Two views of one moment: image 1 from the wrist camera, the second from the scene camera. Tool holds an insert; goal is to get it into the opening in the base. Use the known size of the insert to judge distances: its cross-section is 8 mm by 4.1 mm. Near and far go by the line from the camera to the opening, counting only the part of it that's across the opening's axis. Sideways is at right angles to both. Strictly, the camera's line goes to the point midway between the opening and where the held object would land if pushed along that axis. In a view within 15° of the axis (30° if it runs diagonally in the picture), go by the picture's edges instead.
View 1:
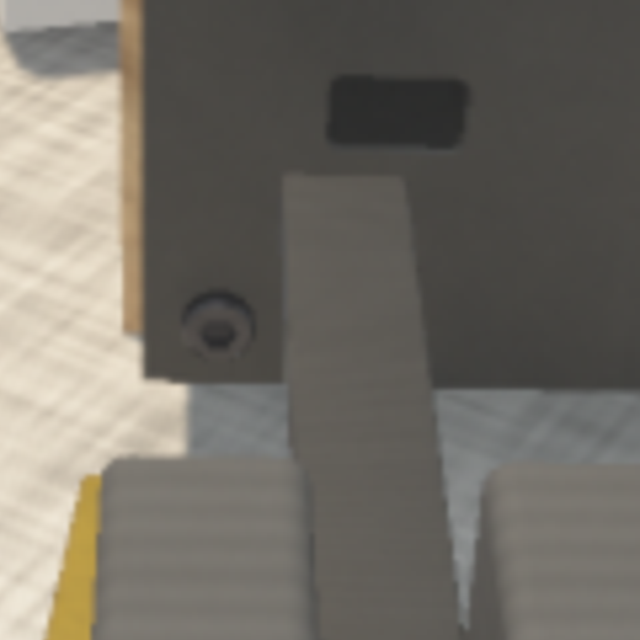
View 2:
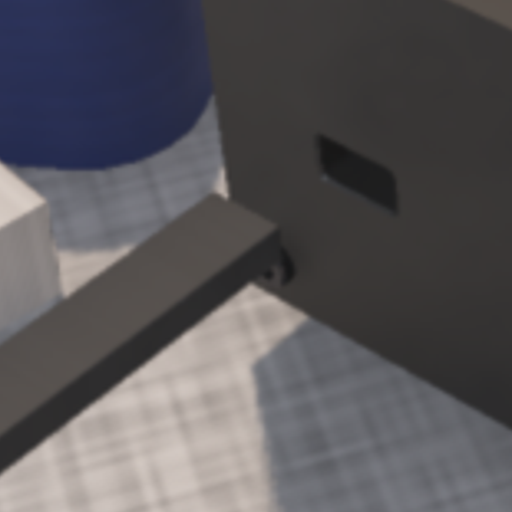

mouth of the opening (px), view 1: (397, 115)
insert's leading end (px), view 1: (342, 201)
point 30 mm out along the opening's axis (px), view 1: (426, 374)
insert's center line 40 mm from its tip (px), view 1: (374, 580)
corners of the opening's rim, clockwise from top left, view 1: (332, 79), (468, 83), (461, 151), (328, 147)
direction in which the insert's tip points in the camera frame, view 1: [-0.04, -0.63, 0.77]
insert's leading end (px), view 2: (249, 224)
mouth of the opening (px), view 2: (356, 175)
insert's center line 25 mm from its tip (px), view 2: (32, 384)
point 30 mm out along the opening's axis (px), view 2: (108, 374)
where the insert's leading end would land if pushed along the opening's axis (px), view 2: (322, 166)
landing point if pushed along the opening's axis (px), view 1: (337, 127)
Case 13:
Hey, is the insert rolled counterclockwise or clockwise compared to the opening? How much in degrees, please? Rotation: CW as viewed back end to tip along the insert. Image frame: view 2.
0°
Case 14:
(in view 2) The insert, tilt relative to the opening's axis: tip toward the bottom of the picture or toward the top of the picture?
down
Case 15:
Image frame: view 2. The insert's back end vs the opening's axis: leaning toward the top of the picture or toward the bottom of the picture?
up
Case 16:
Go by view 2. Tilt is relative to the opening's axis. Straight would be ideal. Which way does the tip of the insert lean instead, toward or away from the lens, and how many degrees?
Away from the lens, 2°
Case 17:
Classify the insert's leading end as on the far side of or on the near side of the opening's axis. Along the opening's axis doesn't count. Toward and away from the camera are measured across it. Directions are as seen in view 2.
far side
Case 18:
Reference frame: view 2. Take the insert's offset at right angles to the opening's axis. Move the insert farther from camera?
No
